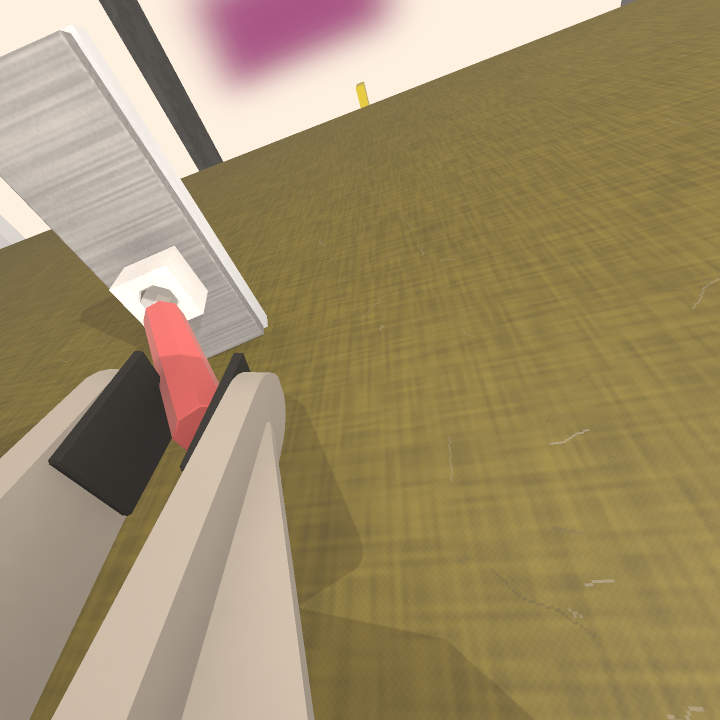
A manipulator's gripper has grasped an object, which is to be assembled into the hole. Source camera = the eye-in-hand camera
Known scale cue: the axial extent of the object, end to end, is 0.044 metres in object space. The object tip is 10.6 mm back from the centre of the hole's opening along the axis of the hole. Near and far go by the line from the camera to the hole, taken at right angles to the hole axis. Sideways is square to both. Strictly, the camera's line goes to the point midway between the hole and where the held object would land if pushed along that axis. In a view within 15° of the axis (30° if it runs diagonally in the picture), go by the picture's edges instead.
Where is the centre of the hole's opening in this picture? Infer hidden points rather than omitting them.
[158, 302]
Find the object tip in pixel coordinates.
[164, 317]
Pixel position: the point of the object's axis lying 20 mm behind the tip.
[178, 355]
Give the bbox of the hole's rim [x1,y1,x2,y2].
[139, 287, 177, 316]
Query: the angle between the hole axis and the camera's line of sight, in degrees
31.7
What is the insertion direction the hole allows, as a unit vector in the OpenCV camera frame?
[-0.25, -0.62, 0.75]
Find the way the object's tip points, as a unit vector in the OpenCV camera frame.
[-0.55, -0.45, 0.70]
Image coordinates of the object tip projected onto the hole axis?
[149, 324]
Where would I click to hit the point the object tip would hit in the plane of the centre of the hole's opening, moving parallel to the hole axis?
[172, 296]
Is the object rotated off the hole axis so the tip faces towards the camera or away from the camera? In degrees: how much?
16.0° away
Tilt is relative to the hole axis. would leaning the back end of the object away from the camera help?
yes
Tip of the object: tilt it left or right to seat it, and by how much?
Right by 12.1°
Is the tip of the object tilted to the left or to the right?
The tip is tilted to the left.
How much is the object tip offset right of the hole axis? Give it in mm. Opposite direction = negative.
2
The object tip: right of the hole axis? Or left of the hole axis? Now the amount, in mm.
2 mm right
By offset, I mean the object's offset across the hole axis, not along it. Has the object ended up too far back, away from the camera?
No
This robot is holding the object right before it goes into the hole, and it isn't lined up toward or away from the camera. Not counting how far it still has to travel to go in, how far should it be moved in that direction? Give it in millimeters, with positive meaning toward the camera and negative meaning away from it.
-3 mm
